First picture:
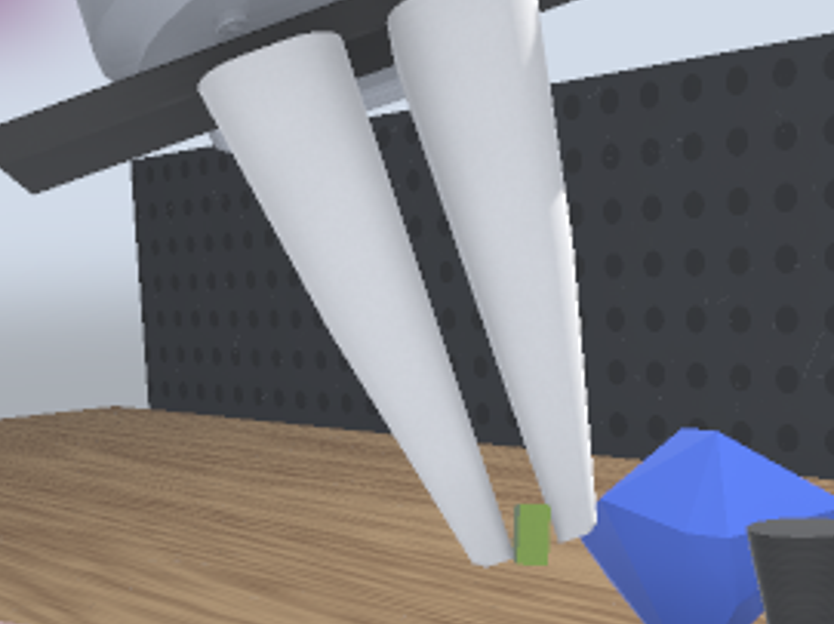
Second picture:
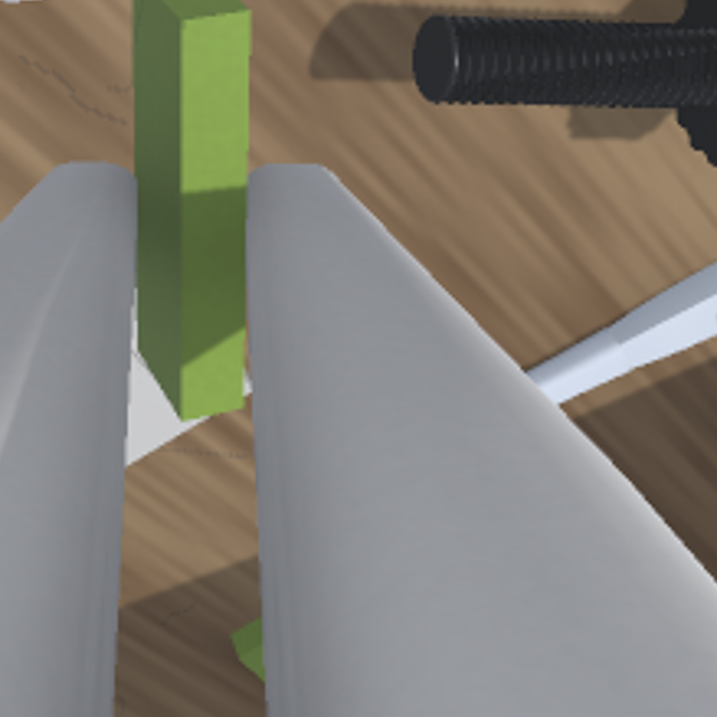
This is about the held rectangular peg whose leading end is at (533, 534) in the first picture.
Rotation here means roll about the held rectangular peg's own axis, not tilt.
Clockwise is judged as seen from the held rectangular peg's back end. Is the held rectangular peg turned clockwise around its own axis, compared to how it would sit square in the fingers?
No
